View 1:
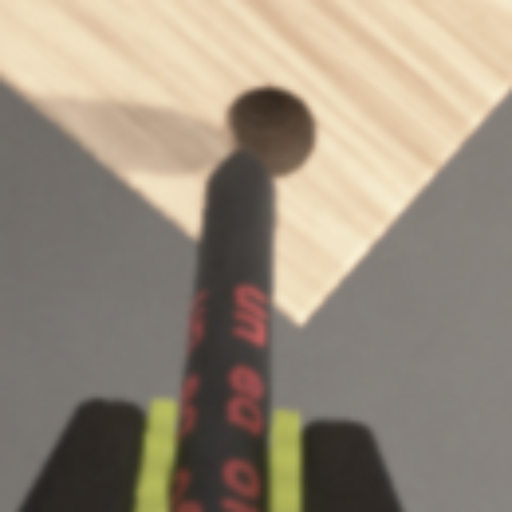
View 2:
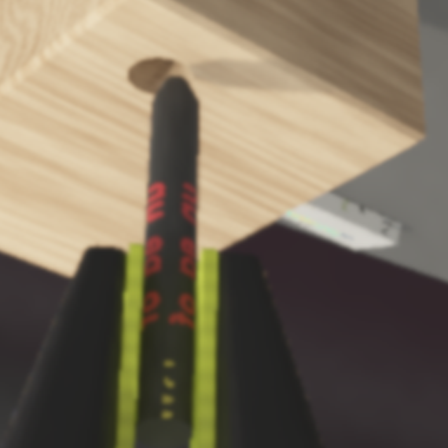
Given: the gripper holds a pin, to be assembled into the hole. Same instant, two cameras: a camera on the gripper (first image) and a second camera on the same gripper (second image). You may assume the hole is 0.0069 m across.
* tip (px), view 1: [242, 165]
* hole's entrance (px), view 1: [269, 132]
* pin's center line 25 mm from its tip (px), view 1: [222, 451]
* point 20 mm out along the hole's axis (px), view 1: [263, 279]
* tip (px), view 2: [176, 84]
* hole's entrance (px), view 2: [159, 76]
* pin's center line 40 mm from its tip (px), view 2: [164, 424]
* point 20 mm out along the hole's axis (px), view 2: [152, 247]
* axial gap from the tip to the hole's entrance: 2.0 mm
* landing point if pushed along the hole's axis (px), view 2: [177, 68]
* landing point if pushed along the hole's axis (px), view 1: [243, 153]
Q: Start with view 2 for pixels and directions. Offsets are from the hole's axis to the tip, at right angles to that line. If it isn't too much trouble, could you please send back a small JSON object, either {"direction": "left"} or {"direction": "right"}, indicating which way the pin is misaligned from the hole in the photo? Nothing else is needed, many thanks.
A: {"direction": "right"}
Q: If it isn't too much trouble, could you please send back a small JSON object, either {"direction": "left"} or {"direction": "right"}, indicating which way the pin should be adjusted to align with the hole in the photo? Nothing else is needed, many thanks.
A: {"direction": "left"}
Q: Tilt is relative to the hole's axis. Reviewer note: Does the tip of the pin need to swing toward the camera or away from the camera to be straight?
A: The tip needs to swing 10° toward the camera.
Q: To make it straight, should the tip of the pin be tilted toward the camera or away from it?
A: The tip should be tilted 10° toward the camera.
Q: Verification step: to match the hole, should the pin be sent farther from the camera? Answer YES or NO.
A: YES
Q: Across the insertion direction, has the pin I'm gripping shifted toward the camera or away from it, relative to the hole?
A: It has shifted toward the camera.
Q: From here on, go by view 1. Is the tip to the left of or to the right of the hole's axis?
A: left
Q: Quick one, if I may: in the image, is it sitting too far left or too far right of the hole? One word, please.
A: left
